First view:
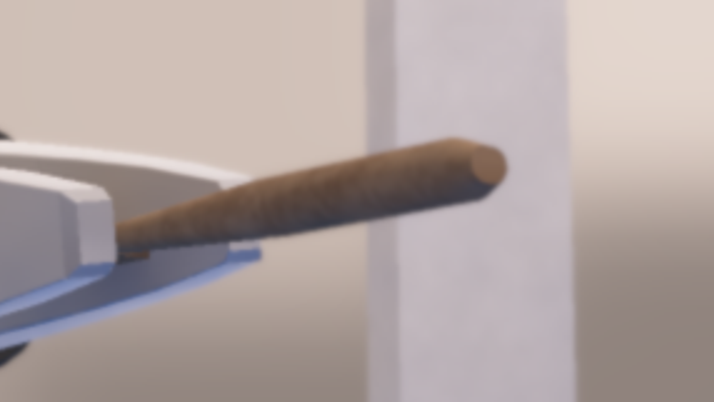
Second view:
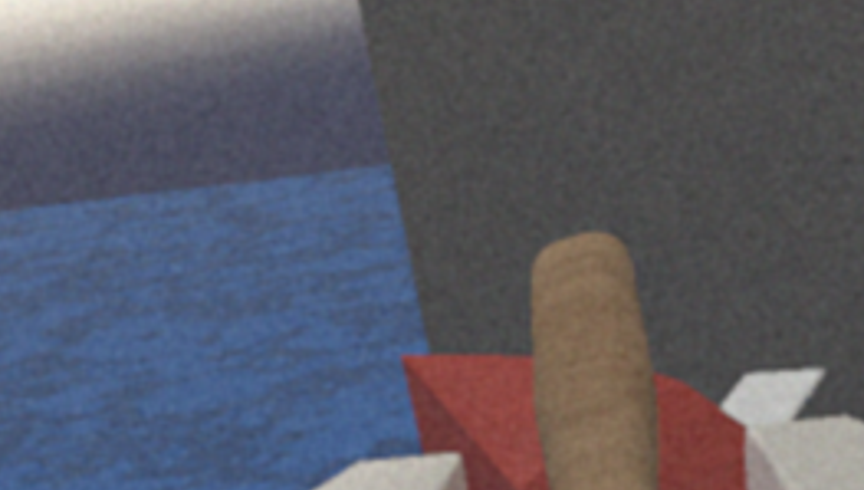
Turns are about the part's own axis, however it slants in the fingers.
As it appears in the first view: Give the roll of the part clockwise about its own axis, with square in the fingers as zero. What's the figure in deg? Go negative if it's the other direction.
11

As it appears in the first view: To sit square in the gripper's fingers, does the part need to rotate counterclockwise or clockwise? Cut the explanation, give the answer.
Counterclockwise
